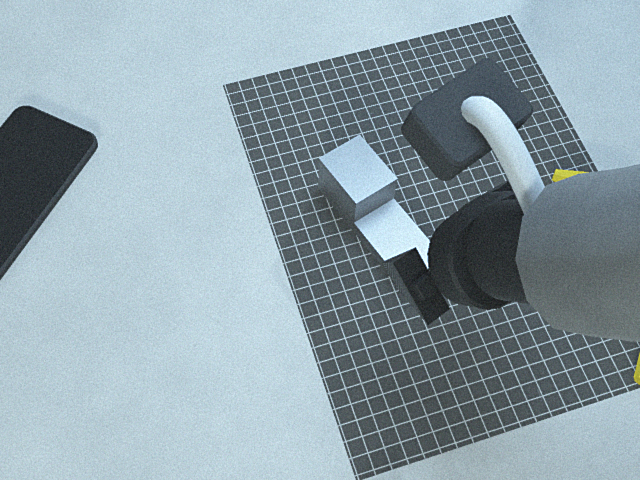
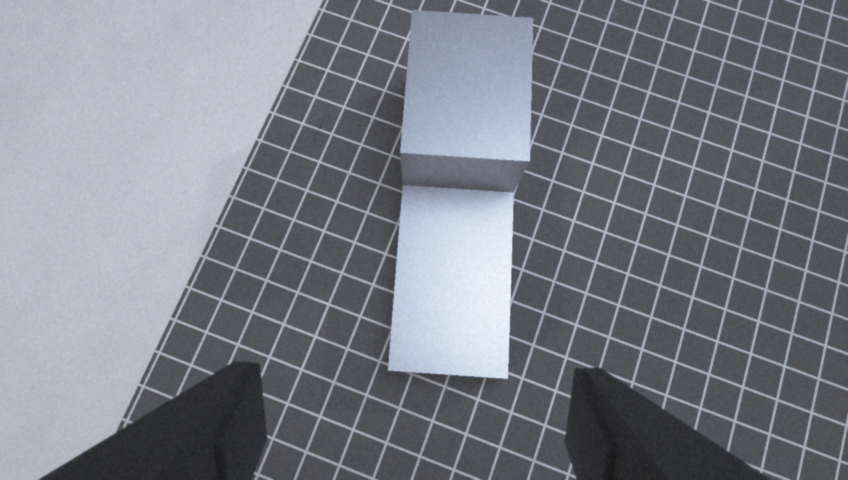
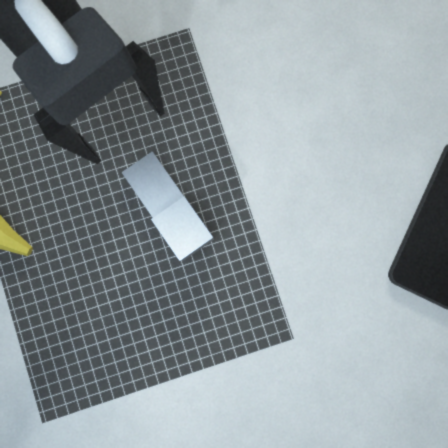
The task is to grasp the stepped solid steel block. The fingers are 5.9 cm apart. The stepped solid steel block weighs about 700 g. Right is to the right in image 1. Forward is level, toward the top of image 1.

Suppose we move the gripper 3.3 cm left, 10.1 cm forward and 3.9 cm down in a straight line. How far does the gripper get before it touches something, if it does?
About 8.0 cm
